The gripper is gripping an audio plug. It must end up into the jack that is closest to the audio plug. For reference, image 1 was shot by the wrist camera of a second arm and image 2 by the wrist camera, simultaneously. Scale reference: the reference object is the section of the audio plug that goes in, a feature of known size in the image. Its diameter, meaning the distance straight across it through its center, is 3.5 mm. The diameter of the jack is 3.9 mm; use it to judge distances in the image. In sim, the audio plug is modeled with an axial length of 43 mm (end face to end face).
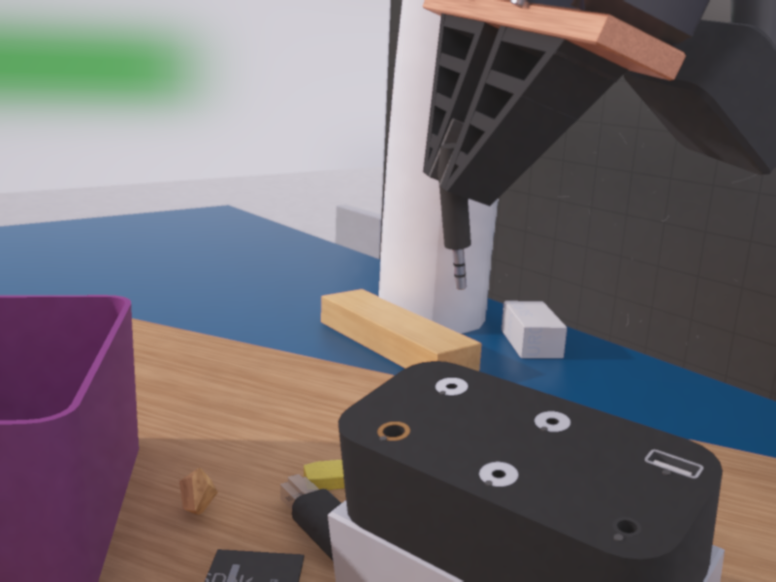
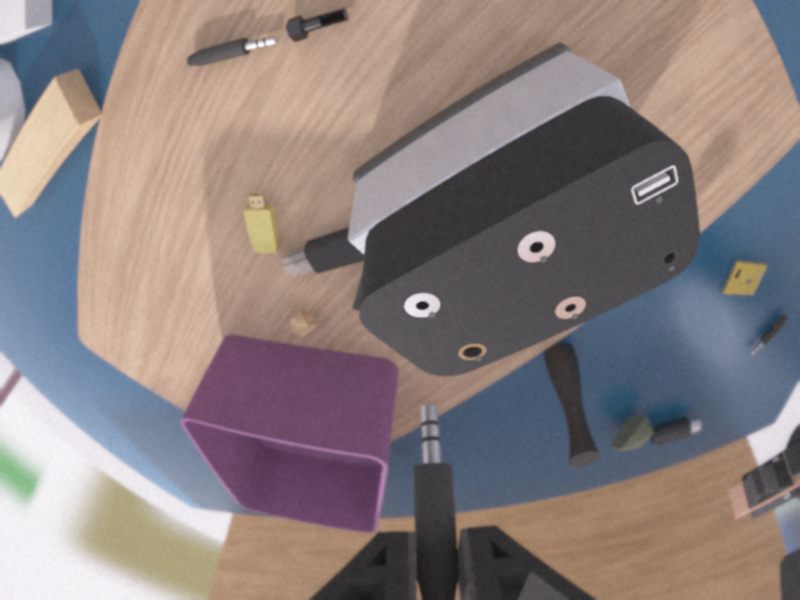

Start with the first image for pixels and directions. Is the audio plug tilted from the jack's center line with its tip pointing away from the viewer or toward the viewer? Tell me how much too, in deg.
1° away

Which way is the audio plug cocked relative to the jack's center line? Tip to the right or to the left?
Right

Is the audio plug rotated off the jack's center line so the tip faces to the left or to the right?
Right

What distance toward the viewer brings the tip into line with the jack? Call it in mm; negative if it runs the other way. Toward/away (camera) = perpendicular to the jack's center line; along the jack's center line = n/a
1.7

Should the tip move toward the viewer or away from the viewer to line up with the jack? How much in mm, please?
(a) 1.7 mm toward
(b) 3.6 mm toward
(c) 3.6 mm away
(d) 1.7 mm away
a

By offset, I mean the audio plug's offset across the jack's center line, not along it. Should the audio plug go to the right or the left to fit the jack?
It should go to the left.

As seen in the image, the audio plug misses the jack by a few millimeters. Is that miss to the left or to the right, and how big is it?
To the right, 3.8 mm

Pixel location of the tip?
[461, 288]

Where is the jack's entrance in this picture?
[451, 386]

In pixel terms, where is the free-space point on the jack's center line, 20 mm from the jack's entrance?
[449, 329]

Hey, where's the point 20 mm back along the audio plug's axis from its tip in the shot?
[456, 225]

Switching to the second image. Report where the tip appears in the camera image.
[428, 405]

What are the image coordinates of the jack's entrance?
[422, 305]

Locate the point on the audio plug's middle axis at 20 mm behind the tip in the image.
[433, 496]

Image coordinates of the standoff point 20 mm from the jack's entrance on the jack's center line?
[426, 366]

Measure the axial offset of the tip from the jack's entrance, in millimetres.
32.7

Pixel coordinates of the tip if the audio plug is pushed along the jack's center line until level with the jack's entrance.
[421, 295]

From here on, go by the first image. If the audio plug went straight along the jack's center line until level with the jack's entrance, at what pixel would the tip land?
[463, 383]

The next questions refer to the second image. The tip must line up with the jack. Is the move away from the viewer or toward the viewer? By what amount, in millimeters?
4.1 mm away

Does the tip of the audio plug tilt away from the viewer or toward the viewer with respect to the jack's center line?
Toward

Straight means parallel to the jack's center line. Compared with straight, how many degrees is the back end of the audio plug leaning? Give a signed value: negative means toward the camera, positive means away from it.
+3°
